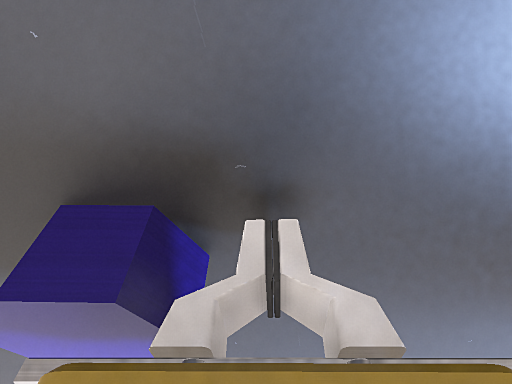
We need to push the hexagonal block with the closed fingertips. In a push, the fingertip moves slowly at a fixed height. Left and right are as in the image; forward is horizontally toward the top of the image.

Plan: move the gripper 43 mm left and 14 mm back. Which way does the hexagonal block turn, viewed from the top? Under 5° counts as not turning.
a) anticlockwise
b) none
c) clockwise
b

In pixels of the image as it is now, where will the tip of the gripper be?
[162, 261]

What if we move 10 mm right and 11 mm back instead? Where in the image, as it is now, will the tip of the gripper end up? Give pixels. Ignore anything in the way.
[296, 258]

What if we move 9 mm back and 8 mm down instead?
[270, 240]
